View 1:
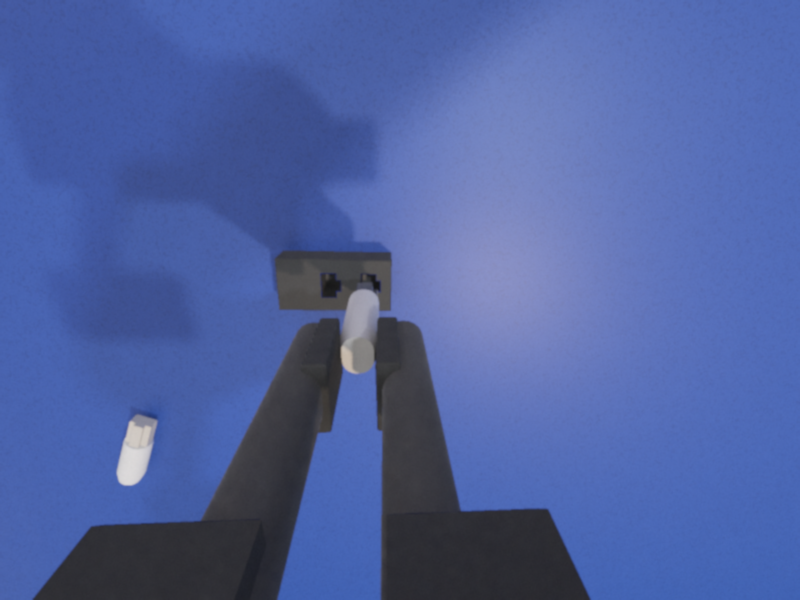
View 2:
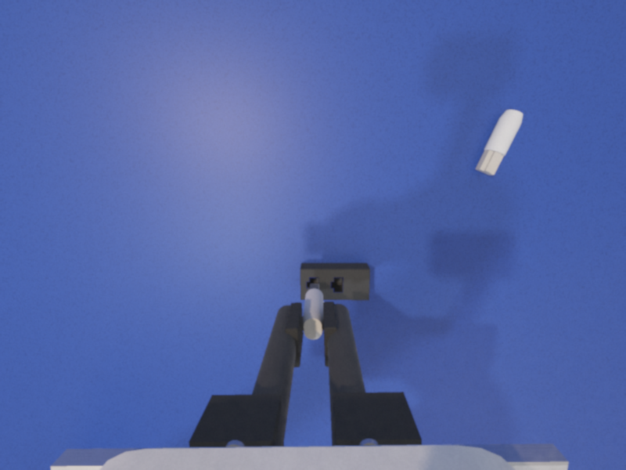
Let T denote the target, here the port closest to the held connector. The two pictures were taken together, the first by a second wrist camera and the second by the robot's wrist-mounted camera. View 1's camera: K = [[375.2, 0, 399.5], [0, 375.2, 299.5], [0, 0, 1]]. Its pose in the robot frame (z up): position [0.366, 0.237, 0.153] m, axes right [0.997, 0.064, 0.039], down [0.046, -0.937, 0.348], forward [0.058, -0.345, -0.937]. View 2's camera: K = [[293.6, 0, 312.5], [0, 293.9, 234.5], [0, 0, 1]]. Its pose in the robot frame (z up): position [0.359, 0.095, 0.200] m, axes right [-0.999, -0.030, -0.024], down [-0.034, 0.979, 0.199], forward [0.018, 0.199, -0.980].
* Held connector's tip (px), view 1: [365, 294]
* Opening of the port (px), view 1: [368, 286]
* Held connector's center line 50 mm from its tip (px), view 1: [359, 346]
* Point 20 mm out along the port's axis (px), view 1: [366, 300]
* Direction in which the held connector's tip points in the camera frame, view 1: [-0.04, -0.35, 0.94]
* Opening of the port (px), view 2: [314, 285]
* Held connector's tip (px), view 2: [314, 290]
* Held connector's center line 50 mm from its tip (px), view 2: [313, 323]
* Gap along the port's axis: 12 mm
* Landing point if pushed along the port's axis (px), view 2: [315, 285]
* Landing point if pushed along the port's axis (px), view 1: [366, 286]

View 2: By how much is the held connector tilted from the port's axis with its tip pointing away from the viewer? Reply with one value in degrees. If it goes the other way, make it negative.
0

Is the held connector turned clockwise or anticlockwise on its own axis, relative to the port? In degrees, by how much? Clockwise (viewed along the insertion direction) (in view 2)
Anticlockwise, 2°
